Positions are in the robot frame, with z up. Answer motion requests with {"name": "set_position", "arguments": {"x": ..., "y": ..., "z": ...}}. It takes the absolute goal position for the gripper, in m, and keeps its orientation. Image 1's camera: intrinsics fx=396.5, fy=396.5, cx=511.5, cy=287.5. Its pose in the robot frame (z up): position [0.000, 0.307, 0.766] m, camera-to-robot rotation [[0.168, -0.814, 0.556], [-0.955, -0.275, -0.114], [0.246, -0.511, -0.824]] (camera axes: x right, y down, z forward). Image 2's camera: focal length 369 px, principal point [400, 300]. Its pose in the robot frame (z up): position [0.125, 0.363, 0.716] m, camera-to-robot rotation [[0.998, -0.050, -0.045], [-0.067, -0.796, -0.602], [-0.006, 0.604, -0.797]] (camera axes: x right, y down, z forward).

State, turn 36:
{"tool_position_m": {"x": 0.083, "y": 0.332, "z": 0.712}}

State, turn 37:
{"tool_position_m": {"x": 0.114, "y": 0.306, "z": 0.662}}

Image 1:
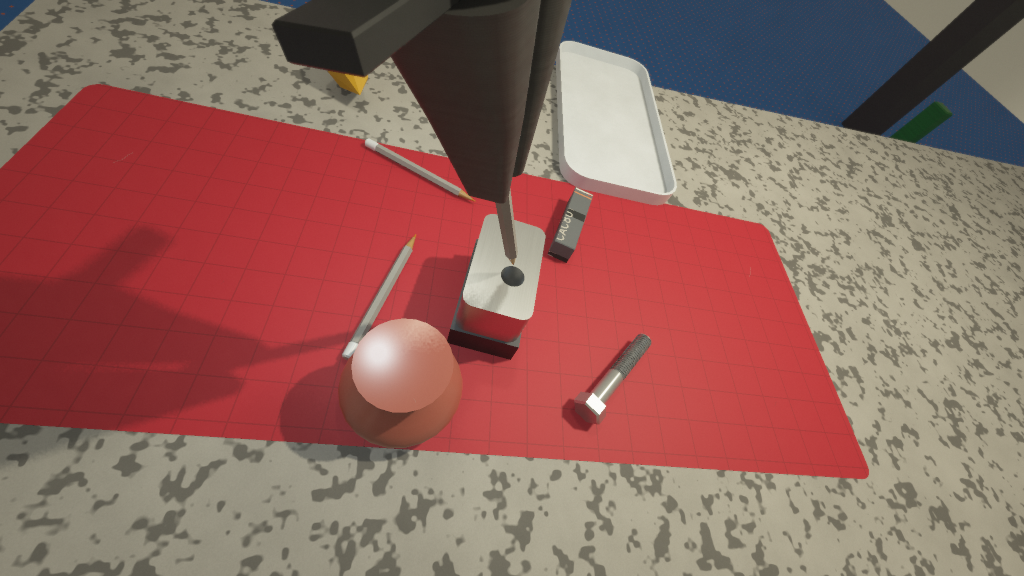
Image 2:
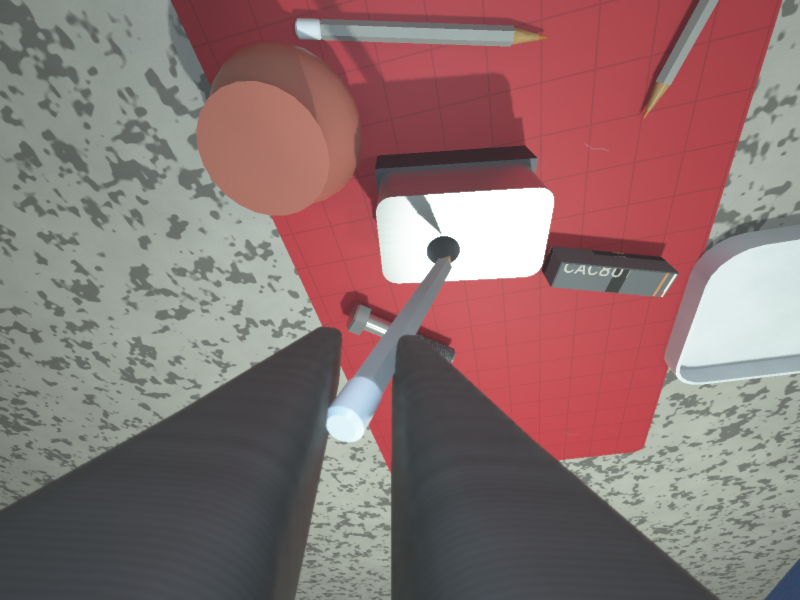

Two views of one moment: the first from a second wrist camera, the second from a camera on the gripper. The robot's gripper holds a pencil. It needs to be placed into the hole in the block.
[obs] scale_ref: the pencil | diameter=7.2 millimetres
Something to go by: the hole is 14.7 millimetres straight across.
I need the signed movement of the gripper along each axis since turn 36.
{"x": 0.031, "y": -0.026, "z": -0.050}
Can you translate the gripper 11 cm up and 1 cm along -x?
{"name": "set_position", "arguments": {"x": 0.104, "y": 0.306, "z": 0.772}}
